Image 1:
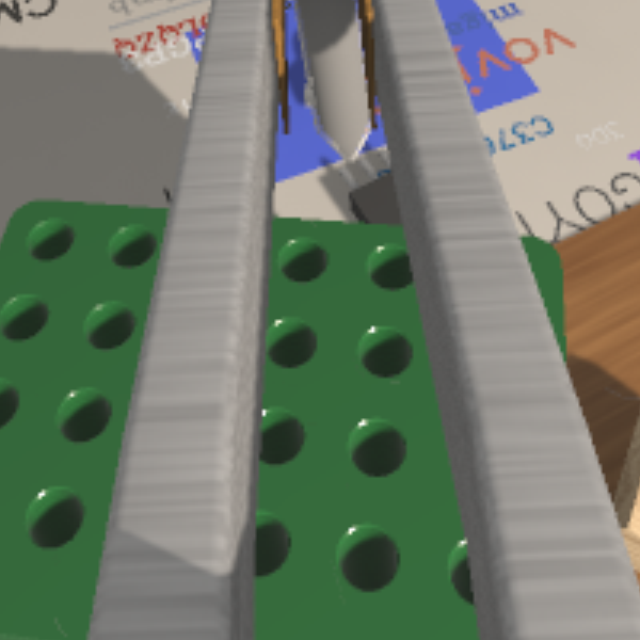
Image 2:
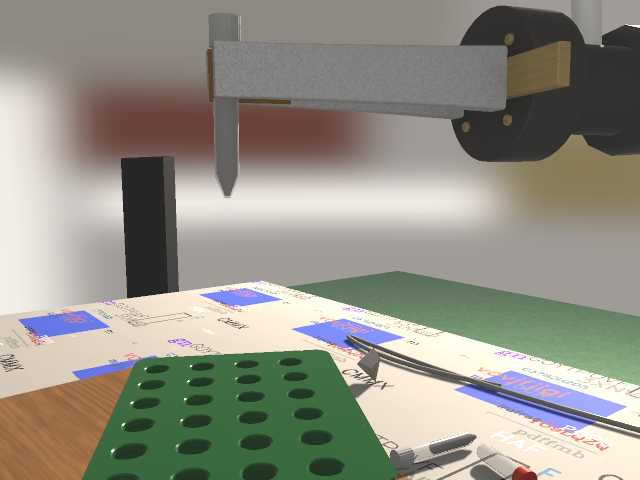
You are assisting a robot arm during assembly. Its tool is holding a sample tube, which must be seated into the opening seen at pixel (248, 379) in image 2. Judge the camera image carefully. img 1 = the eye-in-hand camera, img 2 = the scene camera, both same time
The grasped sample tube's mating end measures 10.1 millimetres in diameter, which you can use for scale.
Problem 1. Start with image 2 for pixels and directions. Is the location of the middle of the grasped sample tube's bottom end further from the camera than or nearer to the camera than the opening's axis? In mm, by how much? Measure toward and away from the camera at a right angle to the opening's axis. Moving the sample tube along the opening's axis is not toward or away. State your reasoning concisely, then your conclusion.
Image 2: leading end at [227, 197], opening at [248, 379]
Image 1: leading end at [349, 155], opening at [376, 447]
Let g be the gap along the axis, d the offset away from image 2's camera, and s the offset to the right in image 2
s ≈ -7.2 mm
In image 2 it looks 74.9 mm out along the axis: 0.94 g + 0.34 d = 74.9
In image 1 it looks 0.0 mm across the axis (right is positive): 0.98 d - 0.19 s = 0.0
Solving: g = 80.2 mm, d = -1.4 mm
Answer: 1.4 mm nearer
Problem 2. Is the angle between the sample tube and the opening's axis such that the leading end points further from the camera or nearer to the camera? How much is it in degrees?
2° further
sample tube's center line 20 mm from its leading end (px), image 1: [337, 74]
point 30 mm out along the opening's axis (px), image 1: [369, 363]
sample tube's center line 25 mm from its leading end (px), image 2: [226, 137]
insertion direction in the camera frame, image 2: [0.00, 0.99, 0.13]
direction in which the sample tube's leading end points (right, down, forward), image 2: [-0.01, 0.99, 0.16]
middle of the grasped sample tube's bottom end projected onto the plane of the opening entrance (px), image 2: [231, 381]
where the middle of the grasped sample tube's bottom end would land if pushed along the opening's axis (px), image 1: [373, 411]
